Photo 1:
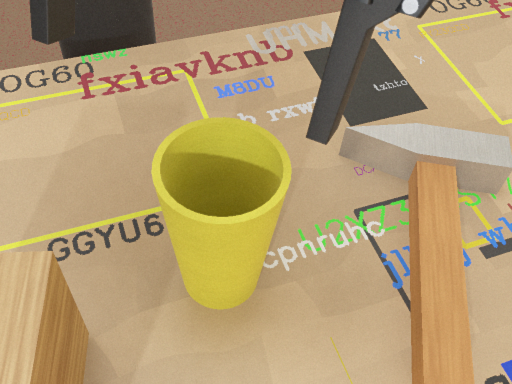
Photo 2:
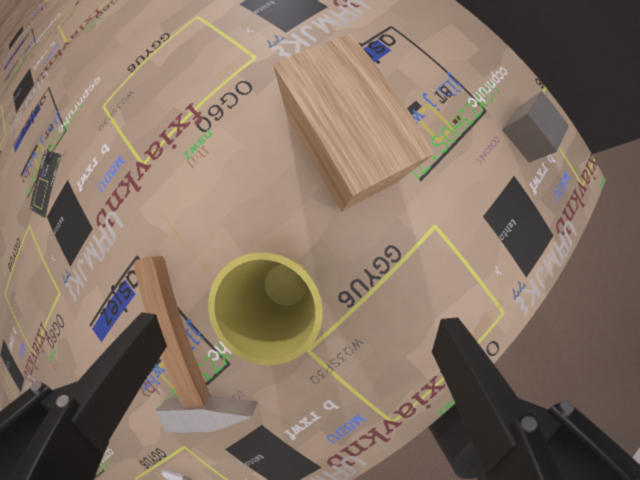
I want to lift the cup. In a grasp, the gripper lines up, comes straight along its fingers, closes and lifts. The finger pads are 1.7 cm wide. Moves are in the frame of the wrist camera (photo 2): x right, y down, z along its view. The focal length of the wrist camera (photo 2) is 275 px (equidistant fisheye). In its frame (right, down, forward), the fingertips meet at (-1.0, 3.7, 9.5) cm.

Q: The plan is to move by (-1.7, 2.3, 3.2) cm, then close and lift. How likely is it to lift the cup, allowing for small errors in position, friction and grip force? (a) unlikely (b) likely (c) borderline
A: a
